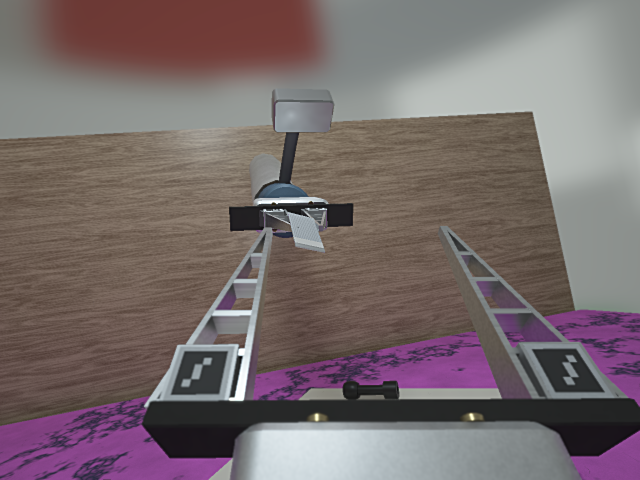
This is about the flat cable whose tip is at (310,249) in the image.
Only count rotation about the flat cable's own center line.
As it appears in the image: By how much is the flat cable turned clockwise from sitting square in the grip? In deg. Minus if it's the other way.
18
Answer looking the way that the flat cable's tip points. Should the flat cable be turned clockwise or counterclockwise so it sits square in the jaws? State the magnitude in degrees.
Clockwise, 18°
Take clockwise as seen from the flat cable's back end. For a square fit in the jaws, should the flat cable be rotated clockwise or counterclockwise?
Clockwise
